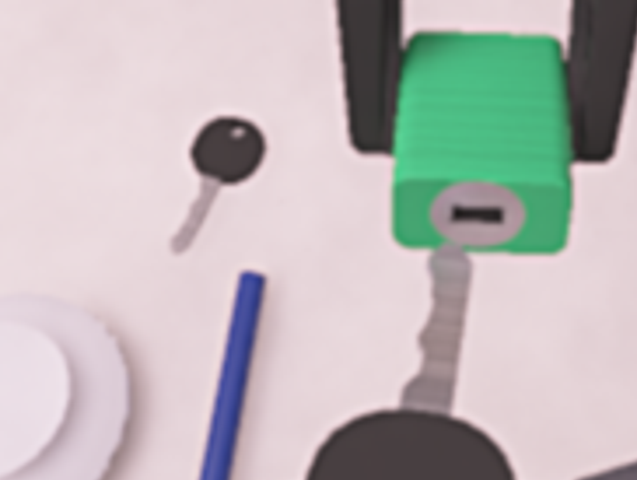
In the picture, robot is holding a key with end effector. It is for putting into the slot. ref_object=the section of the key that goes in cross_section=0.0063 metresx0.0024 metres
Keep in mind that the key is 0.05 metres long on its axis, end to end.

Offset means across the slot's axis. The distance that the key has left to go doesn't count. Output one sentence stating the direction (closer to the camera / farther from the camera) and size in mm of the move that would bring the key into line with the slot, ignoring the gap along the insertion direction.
Move it 4 mm closer to the camera.

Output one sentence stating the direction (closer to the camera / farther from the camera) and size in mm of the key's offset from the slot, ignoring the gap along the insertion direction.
The key is 4 mm farther from the camera.

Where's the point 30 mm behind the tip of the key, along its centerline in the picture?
x=419, y=446

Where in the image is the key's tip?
x=452, y=249

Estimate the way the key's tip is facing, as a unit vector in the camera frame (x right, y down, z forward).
[0.15, -0.64, 0.75]

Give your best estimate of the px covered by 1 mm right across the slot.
7.6

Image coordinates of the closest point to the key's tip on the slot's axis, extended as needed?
x=477, y=228

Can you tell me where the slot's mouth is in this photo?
x=477, y=214

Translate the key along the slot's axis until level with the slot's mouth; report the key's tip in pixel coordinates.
x=453, y=235

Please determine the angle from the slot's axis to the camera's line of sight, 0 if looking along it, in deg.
46°

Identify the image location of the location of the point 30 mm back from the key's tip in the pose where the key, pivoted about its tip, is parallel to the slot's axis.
x=443, y=448

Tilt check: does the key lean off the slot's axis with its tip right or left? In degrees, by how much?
right, 5°

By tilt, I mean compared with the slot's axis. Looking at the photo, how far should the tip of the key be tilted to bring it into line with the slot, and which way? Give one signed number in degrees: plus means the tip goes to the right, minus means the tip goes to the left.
-5°

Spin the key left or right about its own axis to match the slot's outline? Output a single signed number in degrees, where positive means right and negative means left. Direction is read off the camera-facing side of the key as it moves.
0

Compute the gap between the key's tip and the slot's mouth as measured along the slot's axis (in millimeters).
2 mm

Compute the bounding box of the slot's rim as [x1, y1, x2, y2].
[450, 205, 505, 224]
